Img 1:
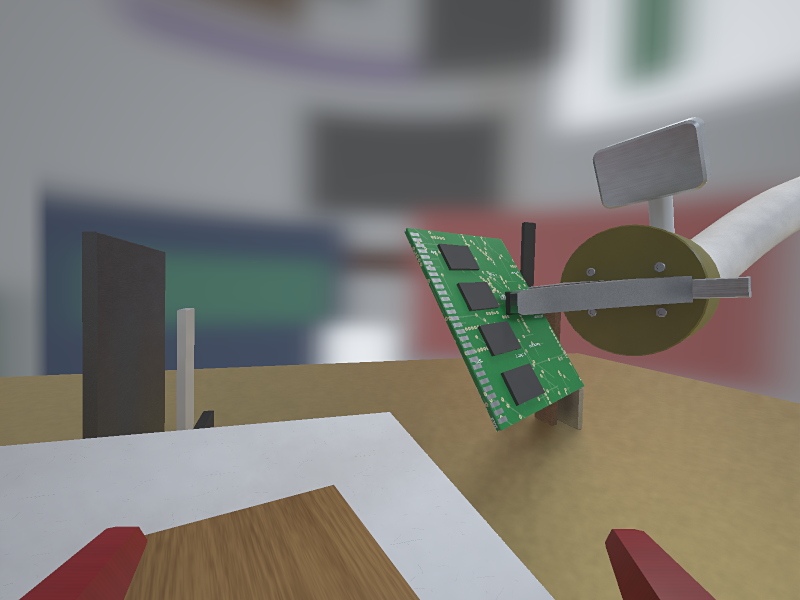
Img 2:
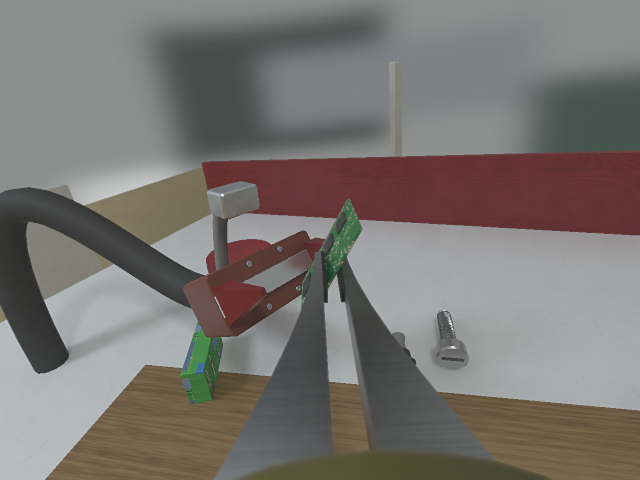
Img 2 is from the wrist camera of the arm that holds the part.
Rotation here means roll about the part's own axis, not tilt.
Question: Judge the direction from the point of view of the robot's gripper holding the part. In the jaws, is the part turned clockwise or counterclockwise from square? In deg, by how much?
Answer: Clockwise, 29°
